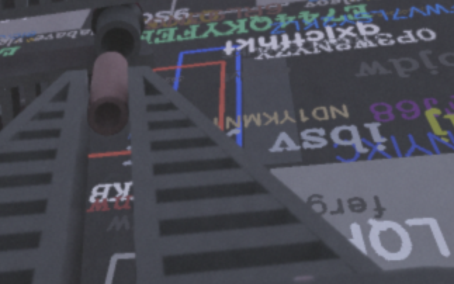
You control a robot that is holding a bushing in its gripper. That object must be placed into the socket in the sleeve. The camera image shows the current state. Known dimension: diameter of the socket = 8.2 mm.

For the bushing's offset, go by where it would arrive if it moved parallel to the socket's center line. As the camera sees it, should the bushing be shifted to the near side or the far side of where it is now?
the near side
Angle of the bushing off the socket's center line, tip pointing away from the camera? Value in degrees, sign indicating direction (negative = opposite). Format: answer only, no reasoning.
1
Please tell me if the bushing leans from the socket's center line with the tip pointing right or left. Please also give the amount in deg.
0°
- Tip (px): (110, 68)
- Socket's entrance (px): (117, 43)
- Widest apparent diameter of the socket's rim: 34 px
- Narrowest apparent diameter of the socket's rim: 32 px
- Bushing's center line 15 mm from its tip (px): (109, 93)
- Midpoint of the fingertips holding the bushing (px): (108, 99)
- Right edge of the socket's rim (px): (134, 43)
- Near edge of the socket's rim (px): (118, 27)
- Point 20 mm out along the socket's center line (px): (117, 73)
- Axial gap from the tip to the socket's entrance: 8.7 mm
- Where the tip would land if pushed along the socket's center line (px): (111, 56)
